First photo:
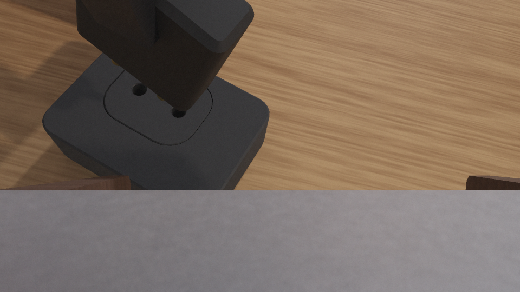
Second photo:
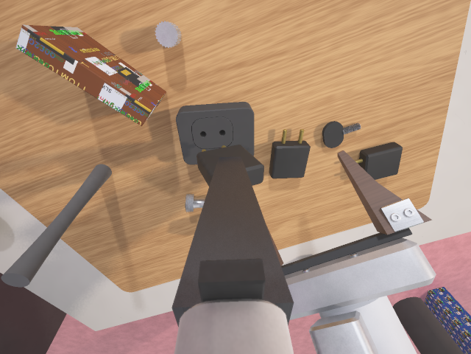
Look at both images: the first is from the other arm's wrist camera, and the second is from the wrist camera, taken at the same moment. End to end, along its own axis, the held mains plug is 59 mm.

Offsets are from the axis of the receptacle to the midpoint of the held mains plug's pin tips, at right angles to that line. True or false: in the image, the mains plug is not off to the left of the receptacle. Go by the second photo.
True
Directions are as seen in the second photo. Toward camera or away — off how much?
6.0 mm away from the camera.
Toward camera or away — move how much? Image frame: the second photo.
6.0 mm toward the camera.
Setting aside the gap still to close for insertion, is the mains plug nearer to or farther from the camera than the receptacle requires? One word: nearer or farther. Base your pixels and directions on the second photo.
farther
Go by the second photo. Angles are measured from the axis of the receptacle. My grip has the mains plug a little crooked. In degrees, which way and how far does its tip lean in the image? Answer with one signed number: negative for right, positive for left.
19°
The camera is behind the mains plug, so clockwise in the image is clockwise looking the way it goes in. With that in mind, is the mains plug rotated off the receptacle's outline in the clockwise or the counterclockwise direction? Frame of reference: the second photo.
It's rotated off in the clockwise direction.
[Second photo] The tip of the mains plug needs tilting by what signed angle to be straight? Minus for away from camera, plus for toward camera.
+2°
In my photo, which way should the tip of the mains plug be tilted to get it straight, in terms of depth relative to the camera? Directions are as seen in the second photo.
Toward the camera
